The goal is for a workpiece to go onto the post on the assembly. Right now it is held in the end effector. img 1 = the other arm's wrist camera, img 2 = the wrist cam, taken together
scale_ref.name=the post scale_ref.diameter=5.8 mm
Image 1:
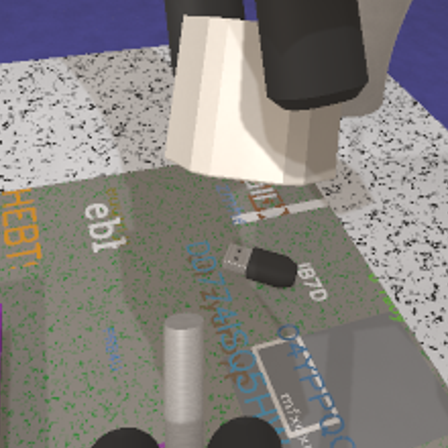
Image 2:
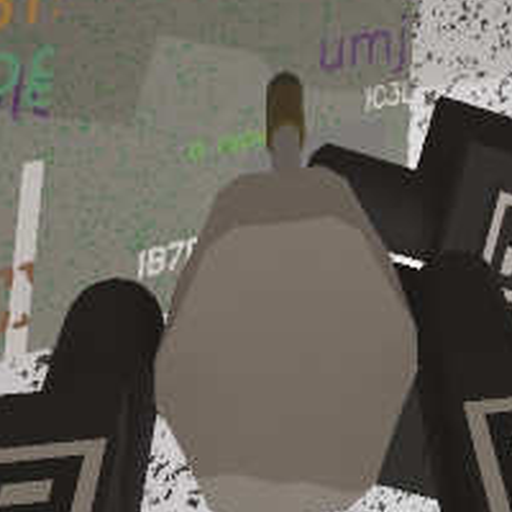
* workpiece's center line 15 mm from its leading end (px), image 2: [287, 332]
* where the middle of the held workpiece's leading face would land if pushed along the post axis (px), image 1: [252, 303]
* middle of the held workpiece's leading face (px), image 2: [285, 283]
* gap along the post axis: 20.5 mm
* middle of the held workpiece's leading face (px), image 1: [249, 167]

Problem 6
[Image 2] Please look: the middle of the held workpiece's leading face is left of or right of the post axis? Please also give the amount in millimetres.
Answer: 0.5 mm left
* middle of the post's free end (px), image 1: [183, 321]
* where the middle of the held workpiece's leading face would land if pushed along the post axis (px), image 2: [284, 210]

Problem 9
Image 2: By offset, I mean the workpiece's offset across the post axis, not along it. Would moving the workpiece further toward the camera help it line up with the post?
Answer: No

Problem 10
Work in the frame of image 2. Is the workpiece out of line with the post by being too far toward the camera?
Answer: Yes

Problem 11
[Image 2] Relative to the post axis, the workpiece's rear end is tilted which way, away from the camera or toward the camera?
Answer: toward

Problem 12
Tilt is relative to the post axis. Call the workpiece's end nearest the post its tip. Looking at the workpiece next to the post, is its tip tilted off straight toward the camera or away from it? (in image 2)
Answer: Its tip is tilted off away from the camera.
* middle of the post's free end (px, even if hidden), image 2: [289, 297]
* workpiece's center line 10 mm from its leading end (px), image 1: [256, 103]
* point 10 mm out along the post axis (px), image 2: [290, 337]

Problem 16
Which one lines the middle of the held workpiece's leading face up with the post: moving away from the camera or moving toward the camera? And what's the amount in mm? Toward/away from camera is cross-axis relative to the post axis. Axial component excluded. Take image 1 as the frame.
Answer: 5.1 mm toward
